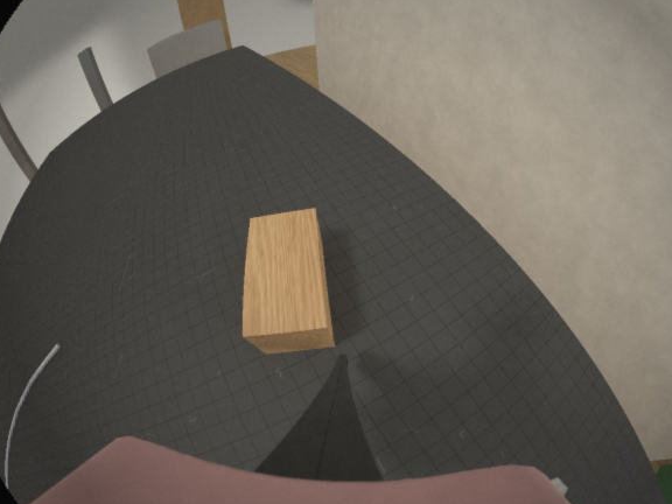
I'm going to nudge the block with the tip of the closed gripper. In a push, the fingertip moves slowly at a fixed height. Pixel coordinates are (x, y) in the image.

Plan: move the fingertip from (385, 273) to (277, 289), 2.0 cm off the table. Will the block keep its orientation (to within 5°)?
No
